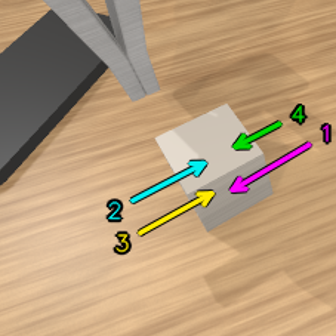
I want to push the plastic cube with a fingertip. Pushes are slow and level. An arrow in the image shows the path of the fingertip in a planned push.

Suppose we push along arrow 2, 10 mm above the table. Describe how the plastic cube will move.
It slides, and turns clockwise by about 20° (seen from above).
